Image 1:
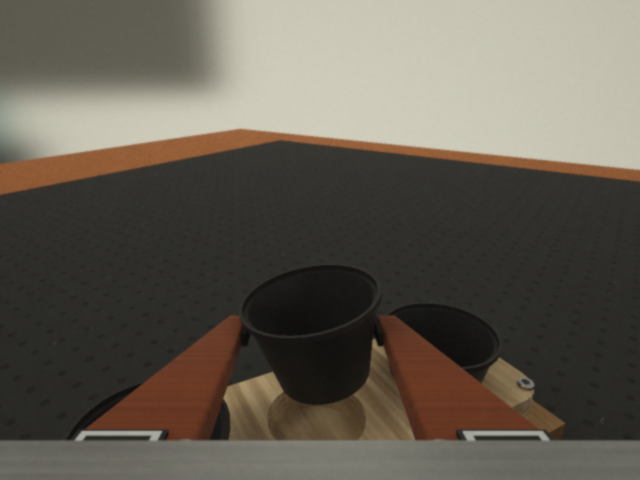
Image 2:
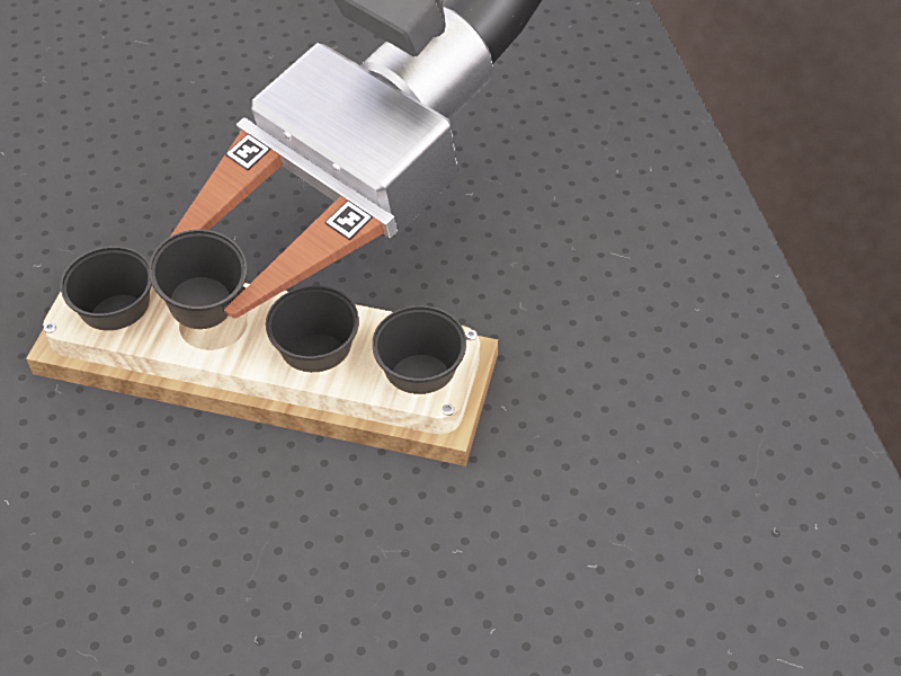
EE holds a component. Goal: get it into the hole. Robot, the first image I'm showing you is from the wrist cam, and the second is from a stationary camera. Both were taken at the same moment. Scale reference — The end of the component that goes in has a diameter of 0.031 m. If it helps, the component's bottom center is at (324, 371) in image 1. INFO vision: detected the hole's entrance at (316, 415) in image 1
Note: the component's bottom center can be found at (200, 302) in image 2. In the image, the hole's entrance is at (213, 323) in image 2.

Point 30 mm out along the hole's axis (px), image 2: (204, 284)

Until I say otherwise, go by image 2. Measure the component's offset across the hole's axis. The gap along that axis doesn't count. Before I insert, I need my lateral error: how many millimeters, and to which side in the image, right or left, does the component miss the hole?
3.6 mm, left
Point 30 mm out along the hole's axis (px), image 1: (317, 343)

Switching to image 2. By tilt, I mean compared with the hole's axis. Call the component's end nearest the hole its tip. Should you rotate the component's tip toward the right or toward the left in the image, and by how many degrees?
Toward the right, 5.1°

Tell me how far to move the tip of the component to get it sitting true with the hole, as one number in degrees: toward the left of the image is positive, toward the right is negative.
-5.1°

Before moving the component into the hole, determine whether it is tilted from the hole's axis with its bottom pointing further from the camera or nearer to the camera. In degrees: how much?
Further, 8.4 degrees

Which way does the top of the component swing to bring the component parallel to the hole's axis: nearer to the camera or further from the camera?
Further
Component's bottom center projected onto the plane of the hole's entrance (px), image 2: (206, 323)
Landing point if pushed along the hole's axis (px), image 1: (323, 409)
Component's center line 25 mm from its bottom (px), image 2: (198, 274)

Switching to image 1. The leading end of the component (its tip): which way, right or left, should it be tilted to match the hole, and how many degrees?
Left, 9.8°

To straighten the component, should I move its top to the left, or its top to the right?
Top to the right

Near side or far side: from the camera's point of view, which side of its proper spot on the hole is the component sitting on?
Far side
